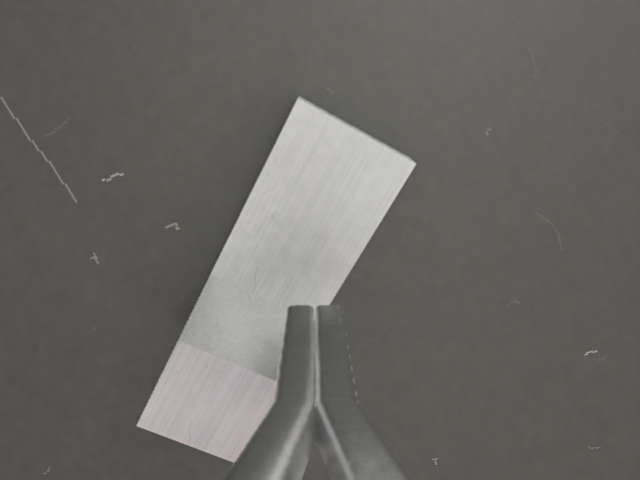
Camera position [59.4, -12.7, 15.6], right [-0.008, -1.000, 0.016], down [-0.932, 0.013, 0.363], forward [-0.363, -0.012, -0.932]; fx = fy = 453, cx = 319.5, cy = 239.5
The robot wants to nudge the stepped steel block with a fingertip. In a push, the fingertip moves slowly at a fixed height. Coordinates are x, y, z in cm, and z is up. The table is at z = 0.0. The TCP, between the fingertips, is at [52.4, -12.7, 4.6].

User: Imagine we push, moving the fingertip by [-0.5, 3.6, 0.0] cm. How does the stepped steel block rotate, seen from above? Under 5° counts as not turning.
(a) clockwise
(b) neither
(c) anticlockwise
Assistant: c
